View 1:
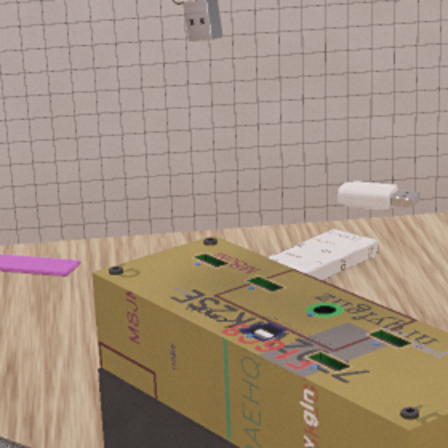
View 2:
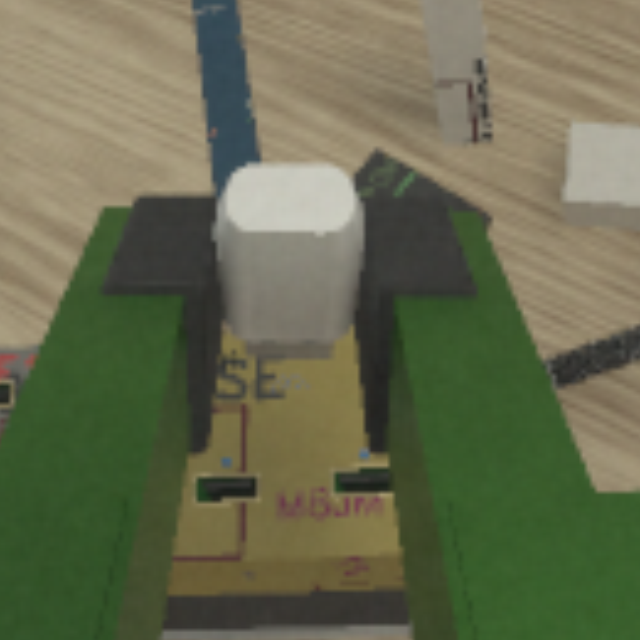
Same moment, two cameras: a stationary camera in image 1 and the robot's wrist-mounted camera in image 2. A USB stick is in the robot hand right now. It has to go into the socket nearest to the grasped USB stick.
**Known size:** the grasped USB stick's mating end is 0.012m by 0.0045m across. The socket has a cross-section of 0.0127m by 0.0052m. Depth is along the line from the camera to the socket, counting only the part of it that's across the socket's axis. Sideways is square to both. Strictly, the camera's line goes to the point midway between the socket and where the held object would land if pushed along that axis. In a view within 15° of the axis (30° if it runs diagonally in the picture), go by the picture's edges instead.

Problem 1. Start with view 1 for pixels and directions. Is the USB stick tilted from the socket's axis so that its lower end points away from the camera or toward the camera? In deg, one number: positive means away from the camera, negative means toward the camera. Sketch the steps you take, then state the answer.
If it were straight, the USB stick would be seen about 77° from end-on
It's seen about 87° from end-on
Its back end leans 87 - 77 = 10° away from the camera, so its lower end points toward the camera
So: -10
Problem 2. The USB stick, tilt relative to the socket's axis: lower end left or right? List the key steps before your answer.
Lower end at (206, 39)
10 mm back along its center line: (200, 5)
If it were straight, that would be at (204, 5)
The difference has a component of 3.8 px left
At about 3.39 px/mm, that's 3.8 / 3.39 = 1.1 mm
Its back end leans asin(1.1 / 10) = 6° that way, so its lower end points right
So: right
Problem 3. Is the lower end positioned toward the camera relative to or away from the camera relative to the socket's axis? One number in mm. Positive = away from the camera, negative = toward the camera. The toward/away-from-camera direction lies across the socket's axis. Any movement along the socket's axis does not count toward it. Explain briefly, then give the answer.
View 1: lower end at (206, 39), socket at (211, 260)
View 2: lower end at (289, 343), socket at (364, 481)
Let g be the gap along the axis, d the offset away from view 1's camera, and s the offset to the right in view 1
s ≈ 1.4 mm
In view 1 it looks 65.5 mm out along the axis: 0.93 g + 0.36 d = 65.5
In view 2 it looks 21.4 mm out along the axis: 0.31 g - 0.82 d - 0.48 s = 21.4
Solving: g = 70.5 mm, d = -0.3 mm
So: -0.3
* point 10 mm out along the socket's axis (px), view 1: (209, 230)
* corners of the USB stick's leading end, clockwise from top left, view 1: (188, 42), (200, 39), (224, 37), (211, 40)
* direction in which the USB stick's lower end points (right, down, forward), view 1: [0.16, 0.95, 0.28]
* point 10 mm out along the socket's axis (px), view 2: (357, 466)
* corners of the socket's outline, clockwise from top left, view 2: (332, 470), (397, 466), (398, 492), (332, 496)
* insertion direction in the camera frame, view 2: [0.19, 0.44, 0.88]
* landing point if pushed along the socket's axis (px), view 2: (359, 486)
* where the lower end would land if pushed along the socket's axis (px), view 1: (215, 260)
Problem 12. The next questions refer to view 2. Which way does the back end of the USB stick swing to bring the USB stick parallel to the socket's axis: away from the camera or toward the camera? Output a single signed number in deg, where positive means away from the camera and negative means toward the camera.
+5
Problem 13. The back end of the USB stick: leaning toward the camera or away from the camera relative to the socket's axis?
toward
